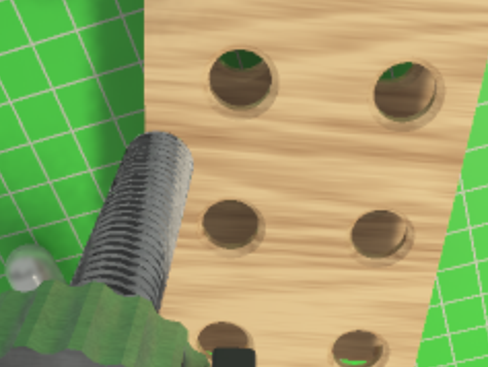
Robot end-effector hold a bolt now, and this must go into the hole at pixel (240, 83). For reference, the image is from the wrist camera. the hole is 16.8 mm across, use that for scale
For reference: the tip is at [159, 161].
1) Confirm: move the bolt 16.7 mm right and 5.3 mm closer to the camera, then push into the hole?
No. Tilt the bolt's tail end 3° right, pivoting on its tip. Then make that move, and guide it straight in.
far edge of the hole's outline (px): [235, 113]
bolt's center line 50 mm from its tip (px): [119, 286]
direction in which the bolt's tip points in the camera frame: [0.04, -0.56, 0.82]
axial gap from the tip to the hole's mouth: 42.0 mm
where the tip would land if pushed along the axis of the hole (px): [174, 92]
